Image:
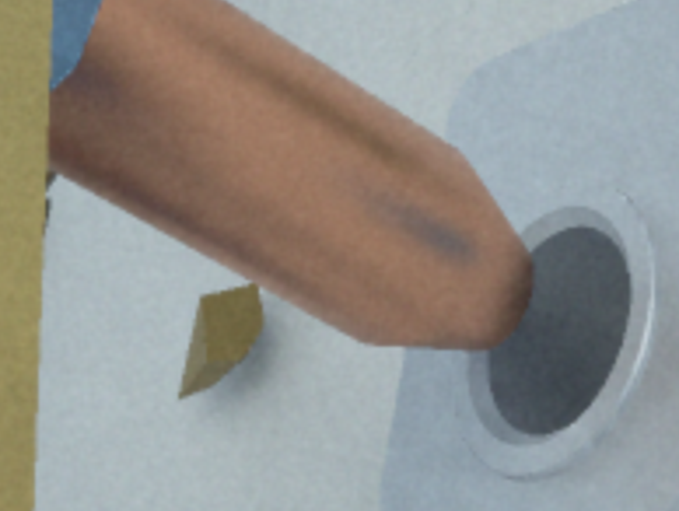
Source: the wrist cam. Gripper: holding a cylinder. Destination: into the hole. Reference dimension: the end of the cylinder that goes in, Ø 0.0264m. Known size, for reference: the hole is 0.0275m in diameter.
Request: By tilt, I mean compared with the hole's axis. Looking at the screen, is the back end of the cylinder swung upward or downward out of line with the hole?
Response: upward
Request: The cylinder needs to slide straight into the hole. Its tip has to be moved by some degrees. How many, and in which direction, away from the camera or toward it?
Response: 4 degrees, toward the camera.
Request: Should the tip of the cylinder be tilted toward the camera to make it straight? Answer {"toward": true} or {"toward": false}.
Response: {"toward": true}
